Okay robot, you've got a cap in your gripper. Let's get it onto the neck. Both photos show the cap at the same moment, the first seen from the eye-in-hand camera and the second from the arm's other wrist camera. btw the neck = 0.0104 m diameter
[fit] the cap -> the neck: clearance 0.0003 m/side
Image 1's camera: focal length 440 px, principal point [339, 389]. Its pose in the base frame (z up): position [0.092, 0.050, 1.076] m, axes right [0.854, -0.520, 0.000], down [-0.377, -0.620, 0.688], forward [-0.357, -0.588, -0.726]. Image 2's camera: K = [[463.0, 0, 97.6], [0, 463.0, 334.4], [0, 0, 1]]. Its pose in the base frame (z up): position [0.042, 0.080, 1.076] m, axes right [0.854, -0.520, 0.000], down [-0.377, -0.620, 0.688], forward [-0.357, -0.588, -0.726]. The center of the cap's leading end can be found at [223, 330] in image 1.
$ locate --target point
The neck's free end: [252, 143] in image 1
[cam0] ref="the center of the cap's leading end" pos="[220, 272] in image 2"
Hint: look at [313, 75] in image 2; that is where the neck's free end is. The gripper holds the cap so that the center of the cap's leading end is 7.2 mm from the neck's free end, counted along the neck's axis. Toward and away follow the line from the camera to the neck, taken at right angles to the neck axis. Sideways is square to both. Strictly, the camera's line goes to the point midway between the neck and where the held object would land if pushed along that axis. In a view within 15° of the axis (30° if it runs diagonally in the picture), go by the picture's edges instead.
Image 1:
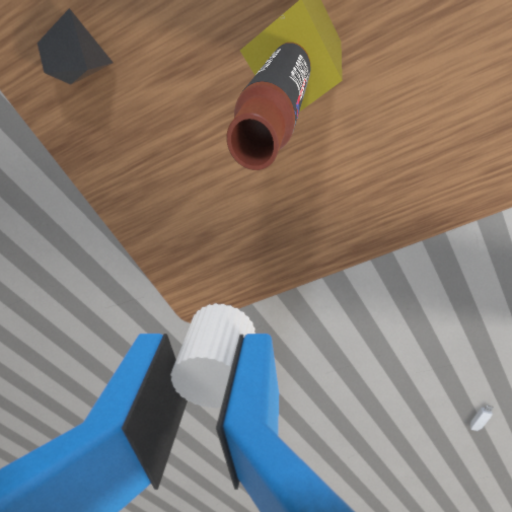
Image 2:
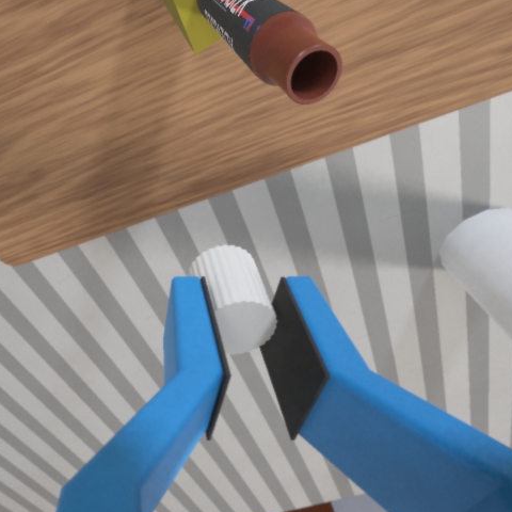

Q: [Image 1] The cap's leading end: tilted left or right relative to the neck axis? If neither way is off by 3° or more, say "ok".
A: ok
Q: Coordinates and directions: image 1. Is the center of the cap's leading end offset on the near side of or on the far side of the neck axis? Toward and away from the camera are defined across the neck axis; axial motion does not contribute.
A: Far side
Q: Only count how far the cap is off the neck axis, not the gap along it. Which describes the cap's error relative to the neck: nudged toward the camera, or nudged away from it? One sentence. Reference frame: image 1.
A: It's nudged away from the camera.
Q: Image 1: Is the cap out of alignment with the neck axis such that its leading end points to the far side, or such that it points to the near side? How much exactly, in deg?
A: 1° to the near side
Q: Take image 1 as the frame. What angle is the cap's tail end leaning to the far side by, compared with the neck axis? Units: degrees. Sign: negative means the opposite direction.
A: 1
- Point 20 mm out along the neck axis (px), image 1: [235, 176]
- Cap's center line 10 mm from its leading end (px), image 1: [216, 356]
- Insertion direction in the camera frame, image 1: [0.00, -0.69, 0.73]
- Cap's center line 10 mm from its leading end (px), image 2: [229, 300]
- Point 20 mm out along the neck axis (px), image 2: [356, 111]
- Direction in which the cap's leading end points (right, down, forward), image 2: [0.00, -0.71, 0.71]
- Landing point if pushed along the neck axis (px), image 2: [215, 255]
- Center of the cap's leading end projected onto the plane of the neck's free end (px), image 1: [229, 314]
